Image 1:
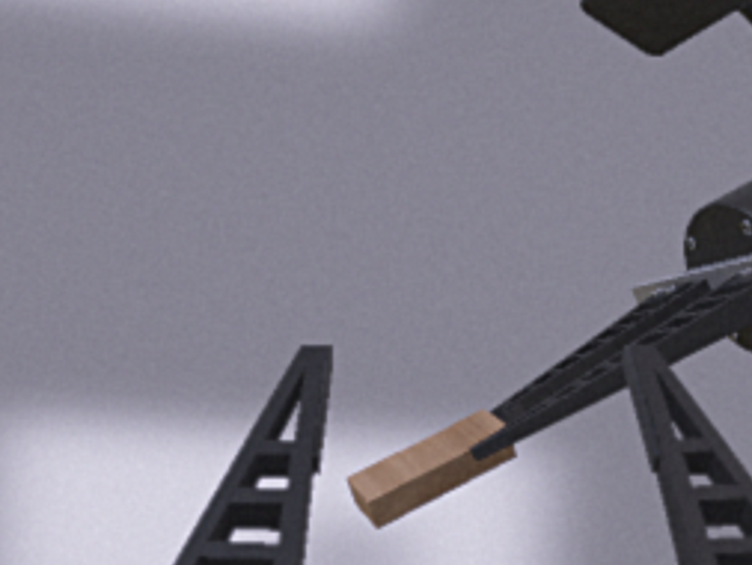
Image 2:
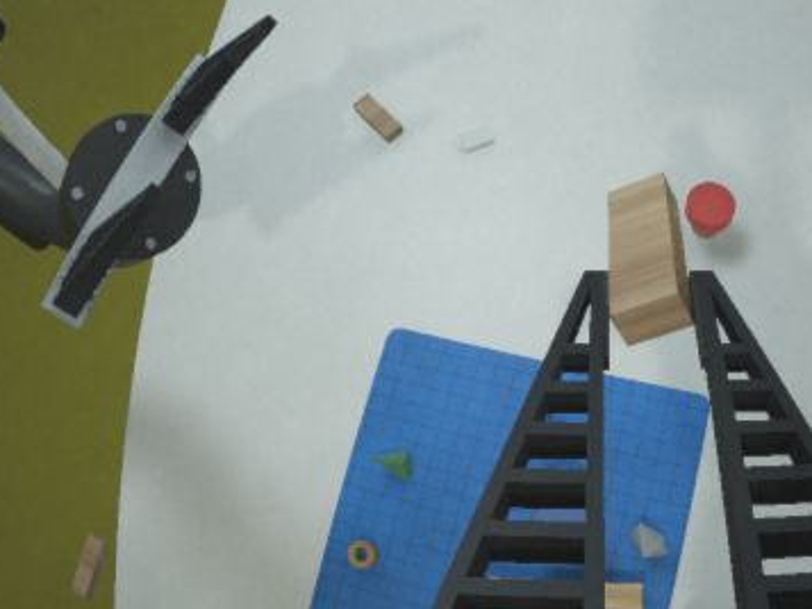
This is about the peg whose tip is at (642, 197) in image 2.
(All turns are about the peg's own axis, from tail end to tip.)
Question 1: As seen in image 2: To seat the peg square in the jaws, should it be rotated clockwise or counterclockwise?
clockwise
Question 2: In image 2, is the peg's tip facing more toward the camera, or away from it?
away
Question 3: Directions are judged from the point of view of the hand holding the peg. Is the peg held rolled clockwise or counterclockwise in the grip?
counterclockwise
